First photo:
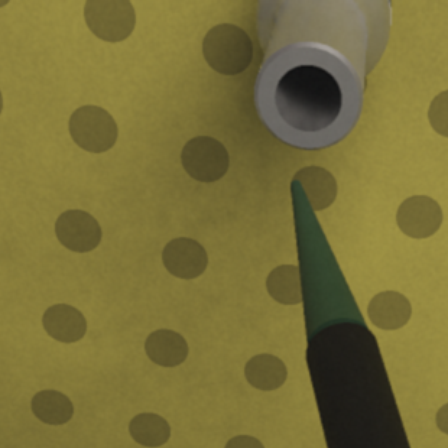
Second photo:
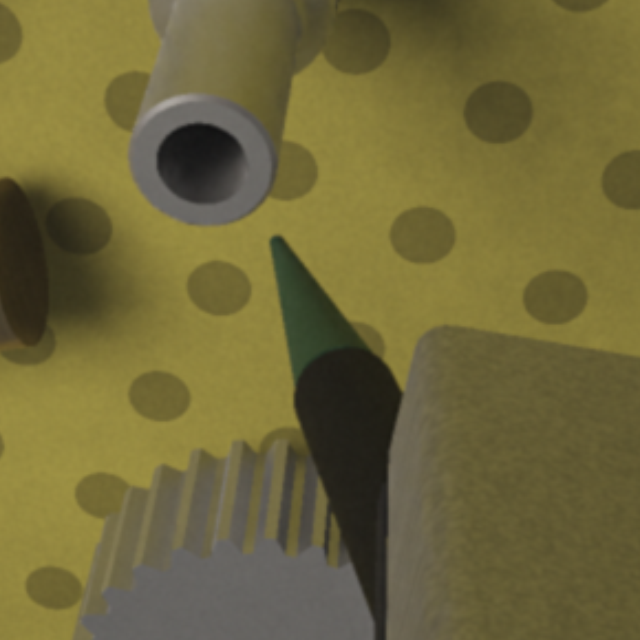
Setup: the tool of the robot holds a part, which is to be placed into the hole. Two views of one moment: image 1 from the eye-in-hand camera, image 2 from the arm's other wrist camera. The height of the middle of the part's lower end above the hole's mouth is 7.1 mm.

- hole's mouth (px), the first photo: (308, 98)
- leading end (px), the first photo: (295, 184)
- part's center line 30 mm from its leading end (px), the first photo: (352, 389)
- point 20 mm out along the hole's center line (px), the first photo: (294, 169)
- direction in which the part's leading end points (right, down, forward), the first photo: [-0.21, -0.69, 0.70]
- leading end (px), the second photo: (276, 241)
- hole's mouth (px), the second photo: (202, 164)
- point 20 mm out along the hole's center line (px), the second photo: (166, 312)
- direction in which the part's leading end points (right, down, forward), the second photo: [-0.23, -0.40, 0.89]
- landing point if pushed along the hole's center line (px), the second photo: (284, 193)
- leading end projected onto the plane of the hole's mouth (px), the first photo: (300, 159)
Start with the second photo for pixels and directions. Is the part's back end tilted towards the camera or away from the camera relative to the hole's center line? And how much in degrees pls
towards, 12°
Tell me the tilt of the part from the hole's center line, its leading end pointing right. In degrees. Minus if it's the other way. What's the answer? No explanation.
-11
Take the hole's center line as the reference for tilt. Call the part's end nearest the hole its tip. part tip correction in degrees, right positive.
11
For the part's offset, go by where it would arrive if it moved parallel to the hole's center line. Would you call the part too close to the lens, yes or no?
No
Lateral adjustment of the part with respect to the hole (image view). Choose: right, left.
Left
